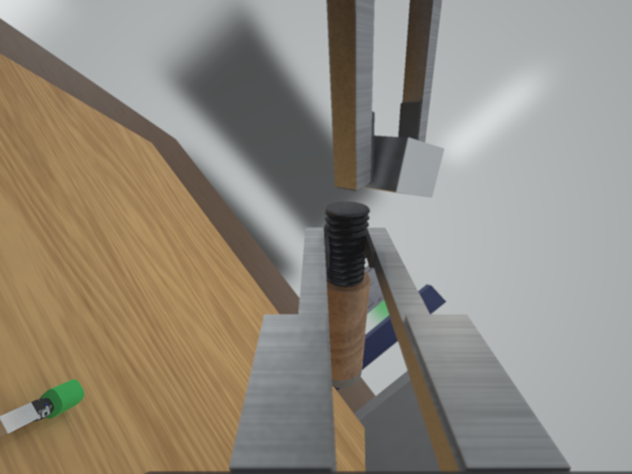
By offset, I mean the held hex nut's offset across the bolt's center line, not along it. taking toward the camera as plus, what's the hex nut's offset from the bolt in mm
+6.9 mm
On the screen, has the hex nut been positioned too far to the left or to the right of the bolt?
It has been positioned too far to the right.
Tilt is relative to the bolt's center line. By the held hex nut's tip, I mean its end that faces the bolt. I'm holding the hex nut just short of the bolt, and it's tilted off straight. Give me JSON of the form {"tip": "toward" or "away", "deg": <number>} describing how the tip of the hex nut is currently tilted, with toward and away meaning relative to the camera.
{"tip": "toward", "deg": 11.4}
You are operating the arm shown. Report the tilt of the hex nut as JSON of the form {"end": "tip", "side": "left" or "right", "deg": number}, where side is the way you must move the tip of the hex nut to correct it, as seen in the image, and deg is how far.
{"end": "tip", "side": "right", "deg": 6.5}
